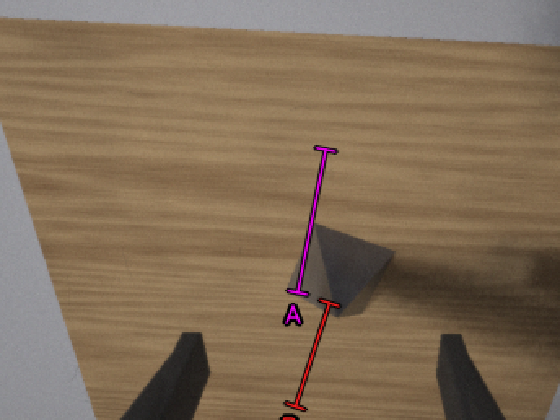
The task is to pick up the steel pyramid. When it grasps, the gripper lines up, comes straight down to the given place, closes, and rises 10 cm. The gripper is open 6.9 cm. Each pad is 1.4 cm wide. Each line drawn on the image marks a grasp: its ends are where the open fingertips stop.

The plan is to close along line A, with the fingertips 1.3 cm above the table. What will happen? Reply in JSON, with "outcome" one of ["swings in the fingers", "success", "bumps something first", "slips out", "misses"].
{"outcome": "bumps something first"}
